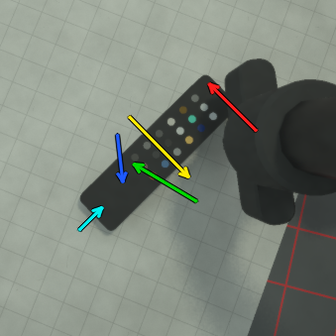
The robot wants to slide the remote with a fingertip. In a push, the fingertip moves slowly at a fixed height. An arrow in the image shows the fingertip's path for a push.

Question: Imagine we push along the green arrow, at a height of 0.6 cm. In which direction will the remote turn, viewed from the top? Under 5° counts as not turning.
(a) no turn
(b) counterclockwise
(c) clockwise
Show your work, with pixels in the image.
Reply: The push goes from (196, 201) to (134, 164).
In the image, it goes mostly left.
The center of mass is at (157, 151).
The push's line passes below the center of mass.
Pushing left, below the center of mass, turns it clockwise.
Answer: c
